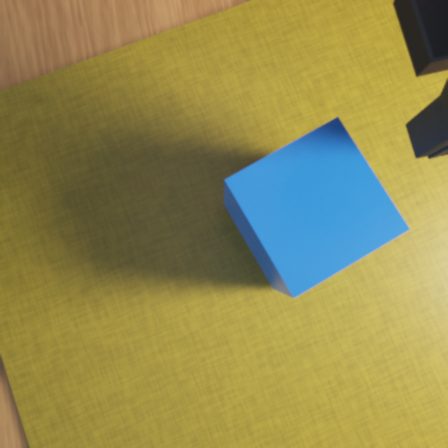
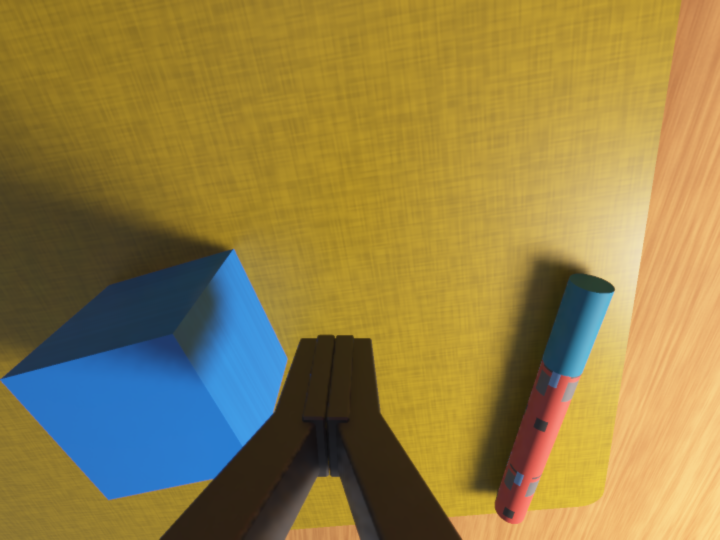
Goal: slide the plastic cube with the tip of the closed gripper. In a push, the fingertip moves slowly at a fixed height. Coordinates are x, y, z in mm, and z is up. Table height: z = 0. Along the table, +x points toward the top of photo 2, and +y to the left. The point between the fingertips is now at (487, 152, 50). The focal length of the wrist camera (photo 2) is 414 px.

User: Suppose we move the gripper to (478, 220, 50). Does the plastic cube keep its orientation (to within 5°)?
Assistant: No

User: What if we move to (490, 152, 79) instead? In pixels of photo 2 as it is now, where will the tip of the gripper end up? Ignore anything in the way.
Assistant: (328, 430)

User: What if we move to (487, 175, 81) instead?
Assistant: (231, 445)
